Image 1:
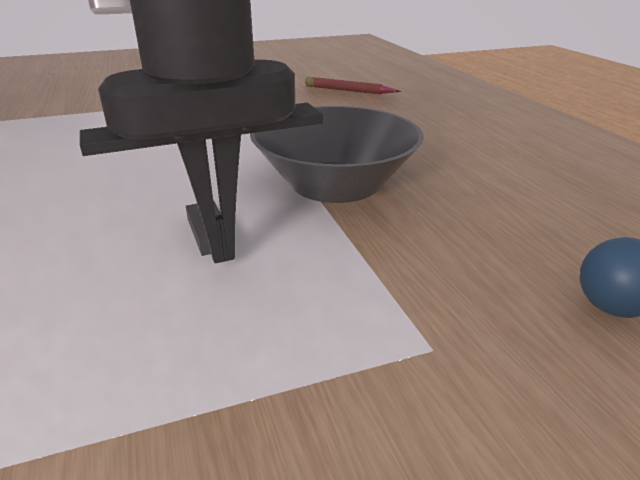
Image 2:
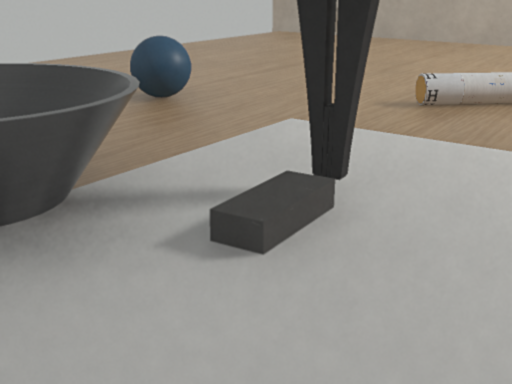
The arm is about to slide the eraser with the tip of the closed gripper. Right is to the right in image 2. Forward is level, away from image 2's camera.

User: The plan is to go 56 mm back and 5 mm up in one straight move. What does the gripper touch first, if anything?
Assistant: The eraser
